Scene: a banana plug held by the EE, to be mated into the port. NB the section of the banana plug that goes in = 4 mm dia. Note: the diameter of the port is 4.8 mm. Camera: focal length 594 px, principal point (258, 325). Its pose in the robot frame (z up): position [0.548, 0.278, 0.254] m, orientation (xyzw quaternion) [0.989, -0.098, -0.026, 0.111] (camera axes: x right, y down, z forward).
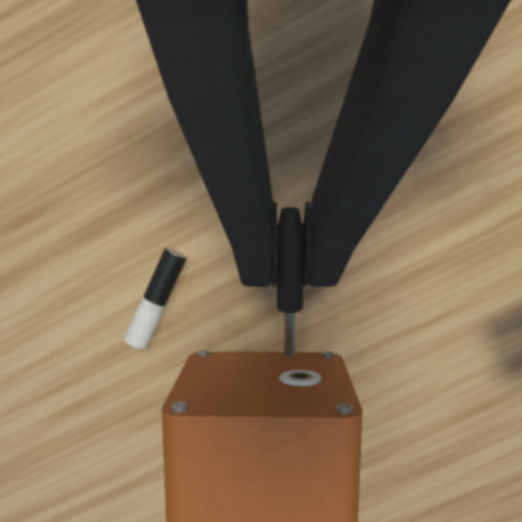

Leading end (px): (289, 354)
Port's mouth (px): (300, 375)
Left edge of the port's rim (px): (293, 375)
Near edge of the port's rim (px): (300, 378)
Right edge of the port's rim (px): (307, 376)
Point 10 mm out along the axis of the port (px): (301, 347)
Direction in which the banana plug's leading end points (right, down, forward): [0.02, 0.87, 0.49]
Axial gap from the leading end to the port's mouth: 8 mm
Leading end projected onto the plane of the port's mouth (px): (289, 375)

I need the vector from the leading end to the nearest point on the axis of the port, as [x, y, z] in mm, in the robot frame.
[3.7, -0.7, 0.2]

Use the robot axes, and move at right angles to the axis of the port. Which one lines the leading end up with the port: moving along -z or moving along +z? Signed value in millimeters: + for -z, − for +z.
0

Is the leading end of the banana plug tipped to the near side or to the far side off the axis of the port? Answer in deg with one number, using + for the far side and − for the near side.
16.3

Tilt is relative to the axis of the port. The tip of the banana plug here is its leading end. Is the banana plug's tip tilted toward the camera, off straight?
No.

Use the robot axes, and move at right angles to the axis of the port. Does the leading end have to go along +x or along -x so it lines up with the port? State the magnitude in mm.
+x, 4 mm

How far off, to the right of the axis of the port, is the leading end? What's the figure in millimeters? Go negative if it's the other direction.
-4

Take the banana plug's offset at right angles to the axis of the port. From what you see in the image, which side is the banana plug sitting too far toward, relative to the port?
The left
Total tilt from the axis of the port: 16.3°
